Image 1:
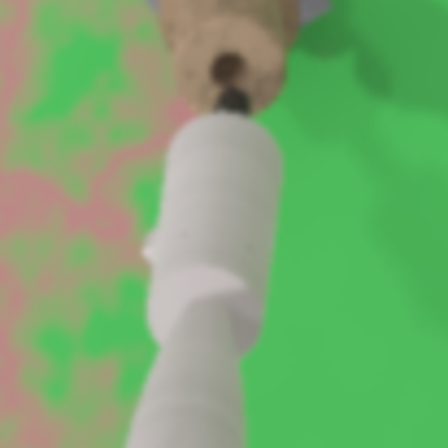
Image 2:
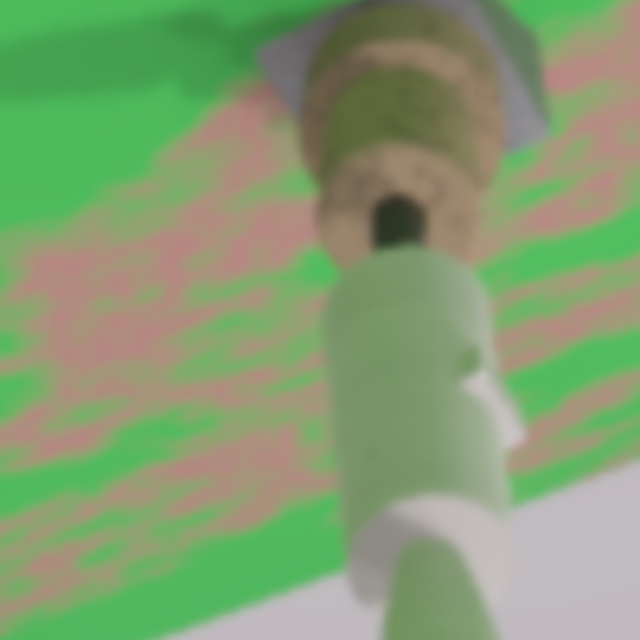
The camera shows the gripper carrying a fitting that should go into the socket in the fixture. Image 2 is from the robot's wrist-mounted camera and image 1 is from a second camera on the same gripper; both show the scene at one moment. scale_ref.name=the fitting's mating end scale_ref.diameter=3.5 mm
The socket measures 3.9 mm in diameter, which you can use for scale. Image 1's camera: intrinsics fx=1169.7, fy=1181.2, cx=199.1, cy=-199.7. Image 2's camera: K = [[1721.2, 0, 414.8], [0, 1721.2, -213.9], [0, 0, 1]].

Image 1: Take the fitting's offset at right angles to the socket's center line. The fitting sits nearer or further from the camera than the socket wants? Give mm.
Further, 2 mm.
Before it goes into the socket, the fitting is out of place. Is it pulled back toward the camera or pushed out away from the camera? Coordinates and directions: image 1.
Pushed out
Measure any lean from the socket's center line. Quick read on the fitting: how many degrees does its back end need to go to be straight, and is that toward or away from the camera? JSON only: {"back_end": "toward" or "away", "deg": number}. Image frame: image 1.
{"back_end": "away", "deg": 2}
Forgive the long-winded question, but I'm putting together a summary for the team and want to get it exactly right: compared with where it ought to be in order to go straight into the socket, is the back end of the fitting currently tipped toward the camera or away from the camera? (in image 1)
Toward
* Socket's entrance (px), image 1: (230, 71)
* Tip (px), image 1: (233, 102)
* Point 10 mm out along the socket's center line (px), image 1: (231, 127)
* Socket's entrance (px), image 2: (397, 220)
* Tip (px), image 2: (395, 219)
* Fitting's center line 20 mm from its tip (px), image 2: (416, 422)
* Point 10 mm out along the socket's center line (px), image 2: (394, 306)
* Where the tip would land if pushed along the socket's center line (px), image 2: (396, 197)
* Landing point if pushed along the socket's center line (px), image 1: (233, 87)
